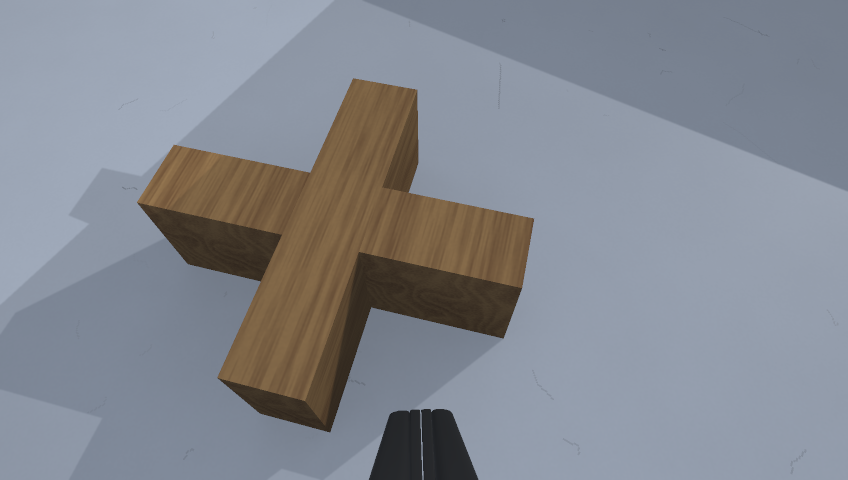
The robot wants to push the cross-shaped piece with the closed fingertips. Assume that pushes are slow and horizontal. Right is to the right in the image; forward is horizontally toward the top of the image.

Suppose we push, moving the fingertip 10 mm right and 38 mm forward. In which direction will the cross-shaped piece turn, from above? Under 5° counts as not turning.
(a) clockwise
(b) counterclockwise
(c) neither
b

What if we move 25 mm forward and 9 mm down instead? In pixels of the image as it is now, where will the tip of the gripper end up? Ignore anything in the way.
(421, 313)
